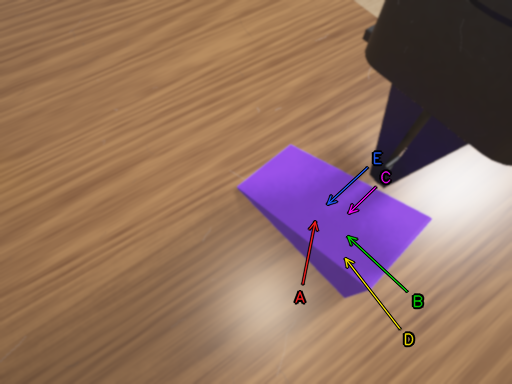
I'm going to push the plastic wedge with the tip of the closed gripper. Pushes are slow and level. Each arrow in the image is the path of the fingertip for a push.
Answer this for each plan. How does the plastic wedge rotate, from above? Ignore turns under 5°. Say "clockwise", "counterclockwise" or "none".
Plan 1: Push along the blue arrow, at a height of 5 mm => counterclockwise
